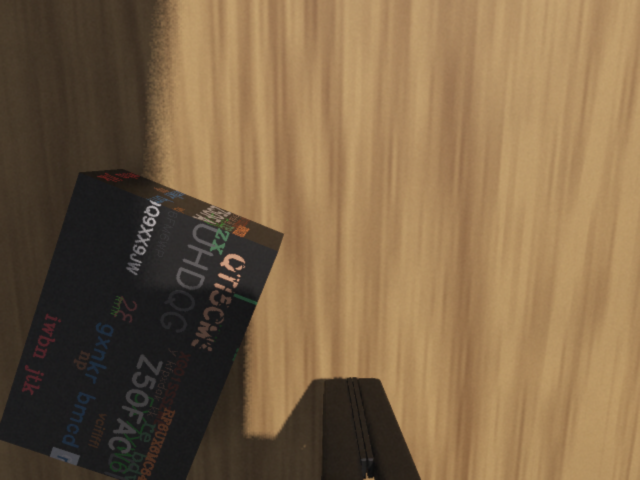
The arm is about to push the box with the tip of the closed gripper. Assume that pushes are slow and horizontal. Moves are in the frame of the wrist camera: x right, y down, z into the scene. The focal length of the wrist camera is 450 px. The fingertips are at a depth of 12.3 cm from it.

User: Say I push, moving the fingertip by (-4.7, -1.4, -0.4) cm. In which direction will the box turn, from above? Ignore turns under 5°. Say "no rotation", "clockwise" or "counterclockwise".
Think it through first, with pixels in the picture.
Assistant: The push goes from (351, 384) to (174, 336).
In the picture, it goes mostly left.
The center of mass is at (149, 329).
The push's line passes through the center of mass.
Pushing left, through the center of mass, slides it with almost no turn.
Answer: no rotation

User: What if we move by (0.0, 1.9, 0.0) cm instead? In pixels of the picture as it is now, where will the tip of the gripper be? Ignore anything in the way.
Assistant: (351, 455)
